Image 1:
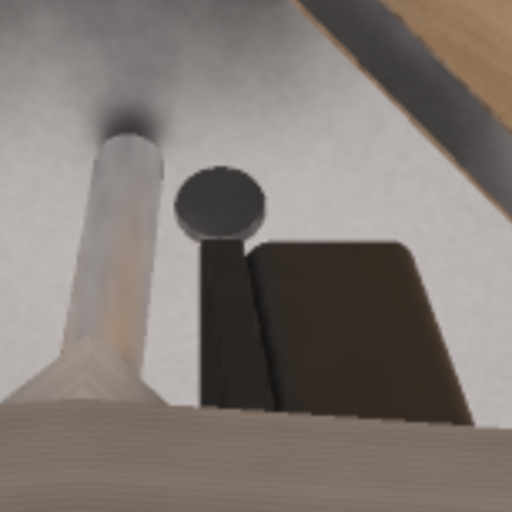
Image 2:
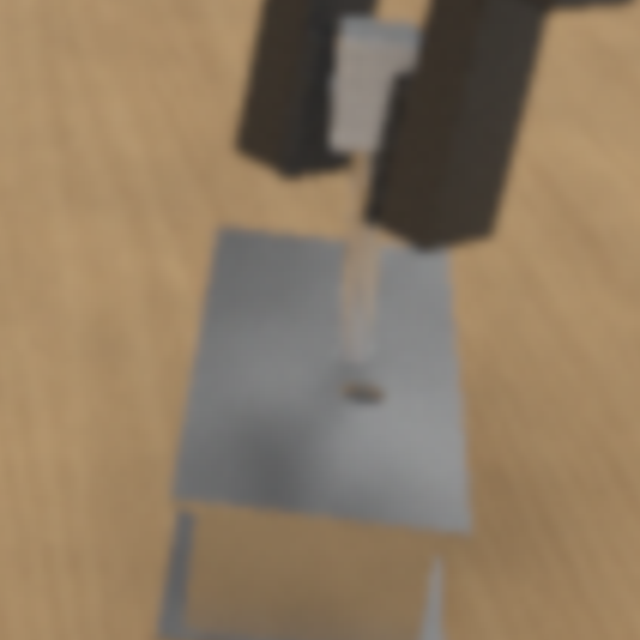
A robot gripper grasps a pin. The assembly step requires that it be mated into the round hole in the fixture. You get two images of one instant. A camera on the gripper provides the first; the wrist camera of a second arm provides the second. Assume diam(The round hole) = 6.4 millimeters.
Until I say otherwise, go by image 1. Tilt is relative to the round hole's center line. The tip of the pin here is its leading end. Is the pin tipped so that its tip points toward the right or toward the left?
Its tip points toward the right.
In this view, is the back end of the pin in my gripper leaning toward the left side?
Yes
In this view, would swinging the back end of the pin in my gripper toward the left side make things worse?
Yes
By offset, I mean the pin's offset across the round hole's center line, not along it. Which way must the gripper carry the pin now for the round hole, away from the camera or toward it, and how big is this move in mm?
Away from the camera, 4 mm.
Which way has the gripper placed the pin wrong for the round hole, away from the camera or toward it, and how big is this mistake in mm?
Toward the camera, 4 mm.
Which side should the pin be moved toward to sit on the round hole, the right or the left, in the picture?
right
